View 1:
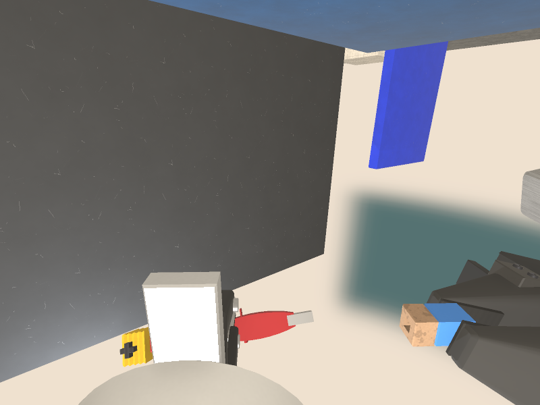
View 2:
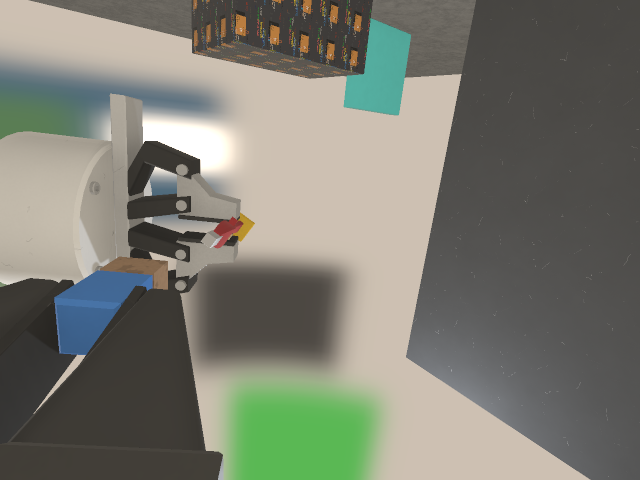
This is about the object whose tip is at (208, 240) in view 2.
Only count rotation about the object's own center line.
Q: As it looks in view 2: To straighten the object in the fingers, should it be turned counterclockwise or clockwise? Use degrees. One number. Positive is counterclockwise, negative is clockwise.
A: +31
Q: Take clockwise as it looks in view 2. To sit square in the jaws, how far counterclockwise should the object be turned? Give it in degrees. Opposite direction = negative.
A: +31
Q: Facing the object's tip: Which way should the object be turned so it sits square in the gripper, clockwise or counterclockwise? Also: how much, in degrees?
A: 31 degrees counterclockwise
